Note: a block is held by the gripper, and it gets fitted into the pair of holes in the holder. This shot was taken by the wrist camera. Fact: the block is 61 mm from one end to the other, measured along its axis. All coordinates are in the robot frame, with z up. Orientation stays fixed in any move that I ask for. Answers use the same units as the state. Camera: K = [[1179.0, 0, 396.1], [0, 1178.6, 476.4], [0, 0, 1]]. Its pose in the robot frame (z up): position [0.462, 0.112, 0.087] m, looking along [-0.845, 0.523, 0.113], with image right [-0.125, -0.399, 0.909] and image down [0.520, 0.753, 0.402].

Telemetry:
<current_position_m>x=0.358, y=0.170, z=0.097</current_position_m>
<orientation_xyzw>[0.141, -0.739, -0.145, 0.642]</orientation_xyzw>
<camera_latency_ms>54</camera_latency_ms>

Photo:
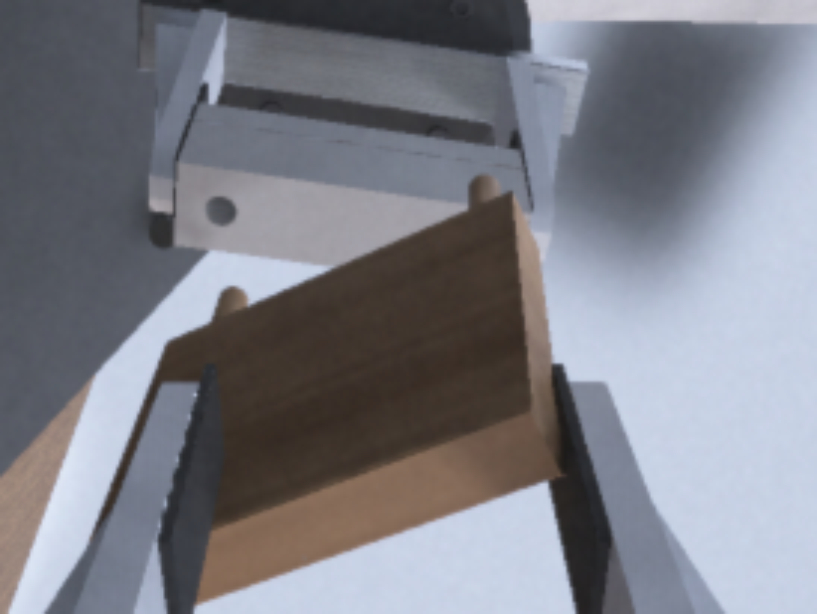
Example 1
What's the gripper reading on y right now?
0.170
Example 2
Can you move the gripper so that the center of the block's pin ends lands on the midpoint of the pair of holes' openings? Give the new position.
x=0.345, y=0.174, z=0.096
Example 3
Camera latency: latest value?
54 ms
